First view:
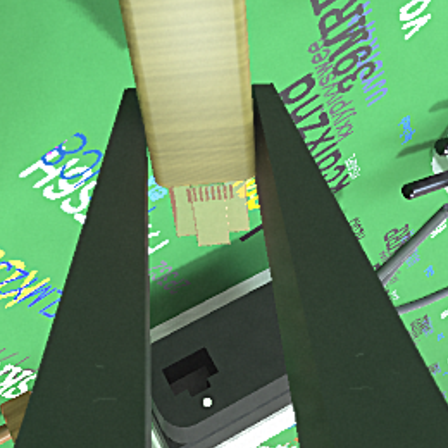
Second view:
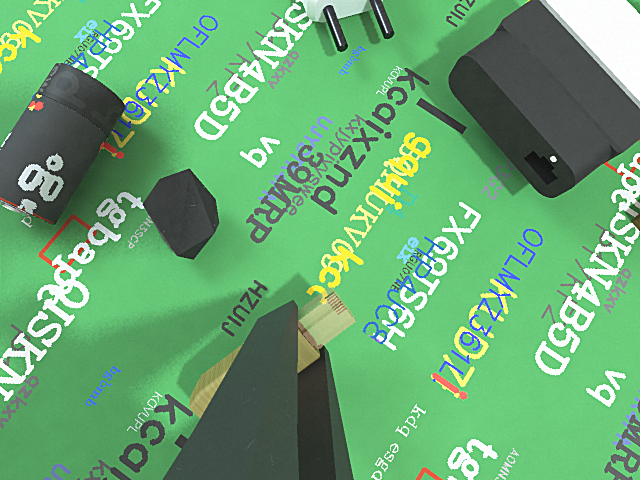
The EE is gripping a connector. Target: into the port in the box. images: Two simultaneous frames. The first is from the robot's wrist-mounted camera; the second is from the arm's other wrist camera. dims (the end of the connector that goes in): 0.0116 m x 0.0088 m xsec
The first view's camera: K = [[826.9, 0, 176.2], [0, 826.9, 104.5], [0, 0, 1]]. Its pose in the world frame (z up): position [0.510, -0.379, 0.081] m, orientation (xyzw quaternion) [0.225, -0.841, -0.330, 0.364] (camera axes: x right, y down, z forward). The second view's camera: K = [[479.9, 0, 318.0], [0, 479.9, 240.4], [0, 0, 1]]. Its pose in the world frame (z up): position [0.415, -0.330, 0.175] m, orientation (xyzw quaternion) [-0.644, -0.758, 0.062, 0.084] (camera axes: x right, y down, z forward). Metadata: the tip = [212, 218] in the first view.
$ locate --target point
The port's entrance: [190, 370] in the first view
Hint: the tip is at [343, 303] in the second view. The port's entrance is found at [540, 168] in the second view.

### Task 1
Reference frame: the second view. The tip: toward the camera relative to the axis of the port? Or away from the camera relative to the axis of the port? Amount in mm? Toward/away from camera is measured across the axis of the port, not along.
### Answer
2 mm toward
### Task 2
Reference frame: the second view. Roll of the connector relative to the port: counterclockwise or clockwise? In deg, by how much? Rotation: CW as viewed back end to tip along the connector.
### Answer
25° clockwise
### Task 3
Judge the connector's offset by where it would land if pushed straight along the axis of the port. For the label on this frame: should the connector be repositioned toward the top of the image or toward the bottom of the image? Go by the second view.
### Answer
Bottom
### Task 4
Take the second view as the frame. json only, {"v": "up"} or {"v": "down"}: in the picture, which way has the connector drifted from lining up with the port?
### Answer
{"v": "up"}
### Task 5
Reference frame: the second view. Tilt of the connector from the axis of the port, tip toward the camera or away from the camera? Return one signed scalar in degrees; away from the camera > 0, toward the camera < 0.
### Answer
-11
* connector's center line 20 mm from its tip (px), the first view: [201, 134]
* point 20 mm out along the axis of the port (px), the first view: [188, 343]
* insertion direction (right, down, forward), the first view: [0.03, 0.57, 0.82]
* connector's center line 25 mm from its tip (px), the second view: [278, 351]
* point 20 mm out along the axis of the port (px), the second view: [496, 202]
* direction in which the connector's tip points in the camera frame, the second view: [0.80, -0.60, -0.04]
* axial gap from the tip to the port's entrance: 81 mm
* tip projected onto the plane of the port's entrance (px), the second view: [535, 155]
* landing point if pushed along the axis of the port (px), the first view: [210, 370]
